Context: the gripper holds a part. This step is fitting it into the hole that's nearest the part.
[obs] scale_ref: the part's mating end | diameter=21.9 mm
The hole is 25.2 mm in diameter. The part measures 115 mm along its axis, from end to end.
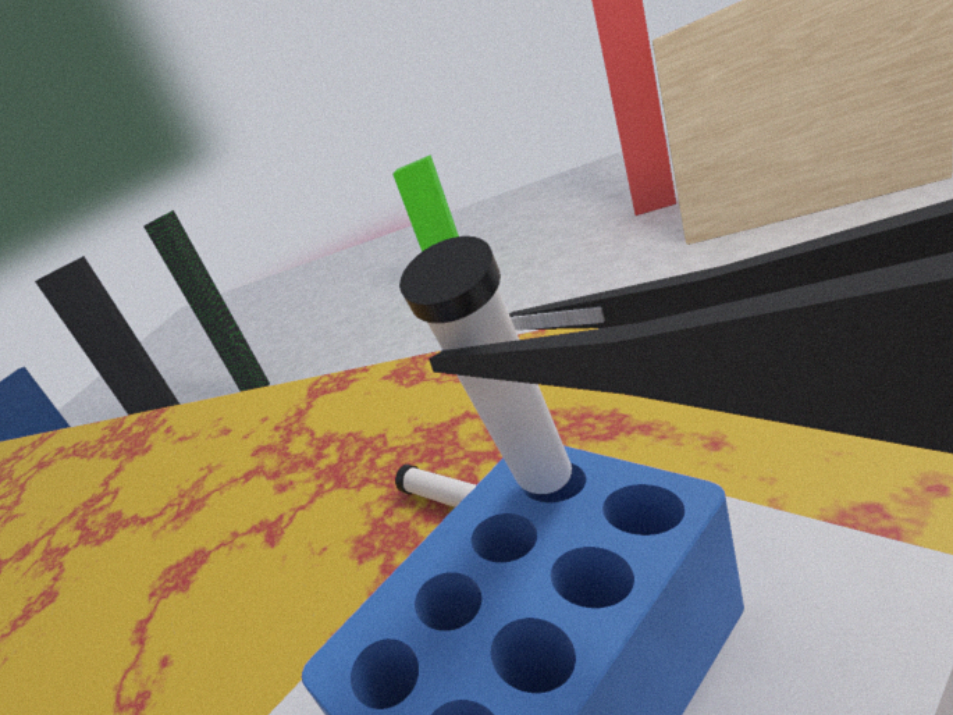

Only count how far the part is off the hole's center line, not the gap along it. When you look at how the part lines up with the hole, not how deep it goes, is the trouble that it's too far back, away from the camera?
No
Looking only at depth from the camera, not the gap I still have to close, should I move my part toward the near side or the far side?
Toward the far side.
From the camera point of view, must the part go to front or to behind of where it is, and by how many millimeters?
To behind, 2.9 mm
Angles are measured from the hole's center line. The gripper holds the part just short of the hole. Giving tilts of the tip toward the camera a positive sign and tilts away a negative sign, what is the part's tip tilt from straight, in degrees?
-19°
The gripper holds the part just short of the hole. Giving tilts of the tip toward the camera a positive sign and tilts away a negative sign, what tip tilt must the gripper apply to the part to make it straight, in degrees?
+19°
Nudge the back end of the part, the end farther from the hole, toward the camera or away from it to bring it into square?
Away from it
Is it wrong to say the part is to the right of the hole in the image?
Yes
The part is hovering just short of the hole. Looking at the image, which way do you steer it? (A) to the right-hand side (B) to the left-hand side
A
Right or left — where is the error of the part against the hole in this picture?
Left
